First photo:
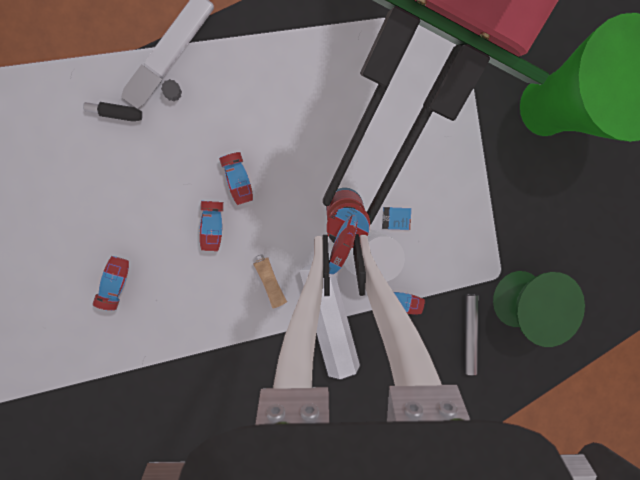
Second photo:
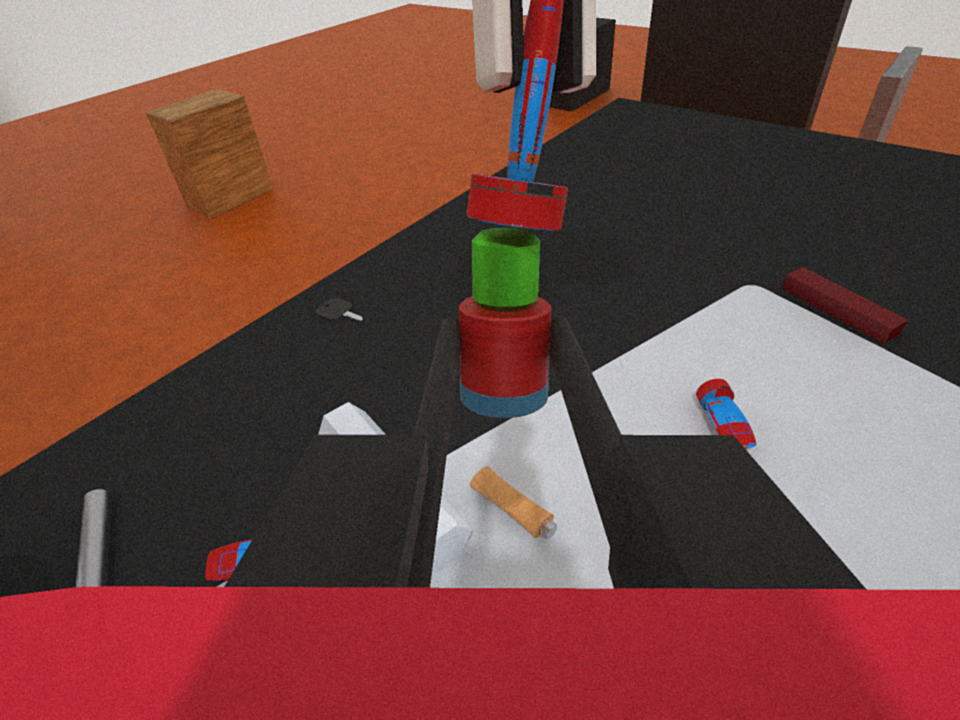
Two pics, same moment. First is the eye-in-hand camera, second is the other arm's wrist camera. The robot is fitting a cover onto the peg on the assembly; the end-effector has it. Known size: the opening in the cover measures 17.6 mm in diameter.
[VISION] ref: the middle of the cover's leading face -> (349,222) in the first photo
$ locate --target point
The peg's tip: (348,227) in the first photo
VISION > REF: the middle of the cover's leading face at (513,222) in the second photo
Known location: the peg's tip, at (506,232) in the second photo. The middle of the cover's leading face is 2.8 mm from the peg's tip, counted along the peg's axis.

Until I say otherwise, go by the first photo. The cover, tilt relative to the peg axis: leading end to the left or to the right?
Right
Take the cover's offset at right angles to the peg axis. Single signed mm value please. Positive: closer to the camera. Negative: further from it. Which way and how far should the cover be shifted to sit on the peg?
-4
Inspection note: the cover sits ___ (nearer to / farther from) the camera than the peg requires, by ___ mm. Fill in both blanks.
Nearer to, 4 mm
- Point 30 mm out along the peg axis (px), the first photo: (353,247)
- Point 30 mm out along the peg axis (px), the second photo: (508,92)
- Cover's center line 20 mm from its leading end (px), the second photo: (527,130)
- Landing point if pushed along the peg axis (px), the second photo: (513,234)
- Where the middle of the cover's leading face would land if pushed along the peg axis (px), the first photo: (348,221)
